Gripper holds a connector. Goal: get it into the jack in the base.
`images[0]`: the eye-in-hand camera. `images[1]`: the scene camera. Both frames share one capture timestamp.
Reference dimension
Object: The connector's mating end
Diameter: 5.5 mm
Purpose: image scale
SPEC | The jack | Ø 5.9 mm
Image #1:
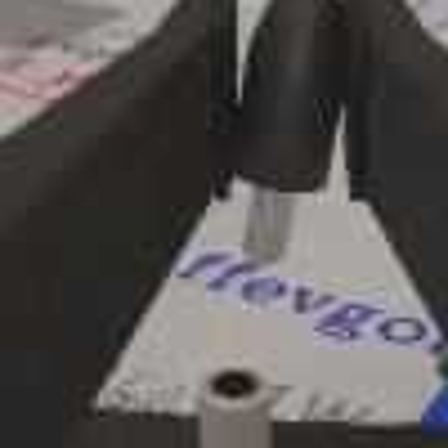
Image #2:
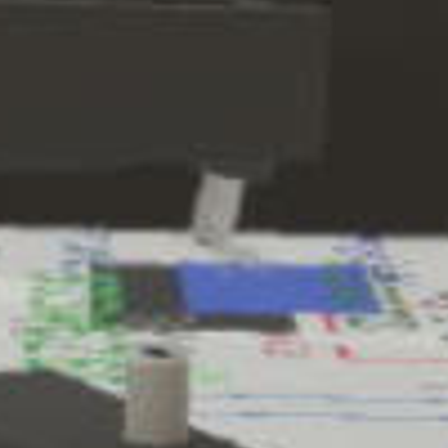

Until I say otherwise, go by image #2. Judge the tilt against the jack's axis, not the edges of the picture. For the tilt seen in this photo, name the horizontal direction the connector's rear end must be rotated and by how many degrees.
Left, 11°
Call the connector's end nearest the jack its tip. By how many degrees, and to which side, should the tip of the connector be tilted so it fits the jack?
11° to the right
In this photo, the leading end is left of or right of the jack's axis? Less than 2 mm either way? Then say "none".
Right
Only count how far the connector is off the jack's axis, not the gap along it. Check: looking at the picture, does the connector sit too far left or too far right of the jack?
Too far right
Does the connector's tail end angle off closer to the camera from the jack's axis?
Yes
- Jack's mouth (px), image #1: (234,384)
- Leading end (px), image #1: (263,259)
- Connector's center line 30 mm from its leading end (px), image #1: (304,23)
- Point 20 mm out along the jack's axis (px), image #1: (231,246)
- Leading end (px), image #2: (208,245)
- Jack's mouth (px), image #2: (158,354)
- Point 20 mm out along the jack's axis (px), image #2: (162,210)
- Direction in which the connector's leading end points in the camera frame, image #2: [-0.22, 0.92, 0.31]
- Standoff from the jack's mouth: 15.4 mm
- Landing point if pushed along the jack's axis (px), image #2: (204,355)
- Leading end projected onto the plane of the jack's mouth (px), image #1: (263,361)
